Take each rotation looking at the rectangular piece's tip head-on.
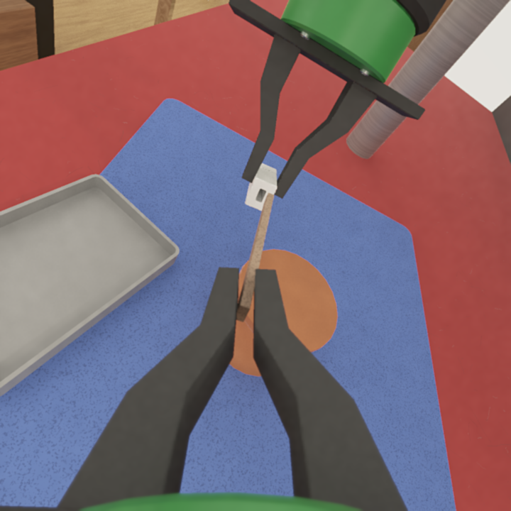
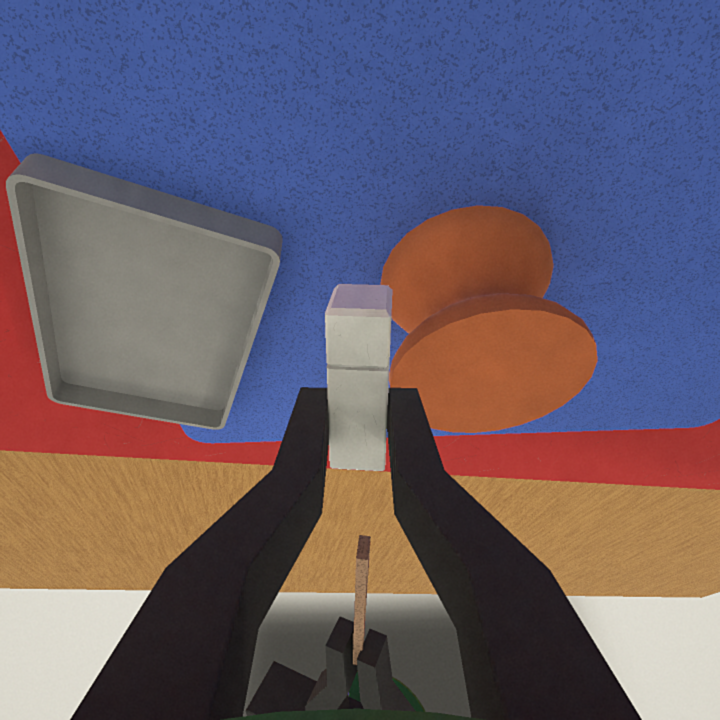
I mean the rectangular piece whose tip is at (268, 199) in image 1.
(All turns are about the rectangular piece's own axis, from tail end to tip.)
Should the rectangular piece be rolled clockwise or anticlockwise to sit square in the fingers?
Clockwise
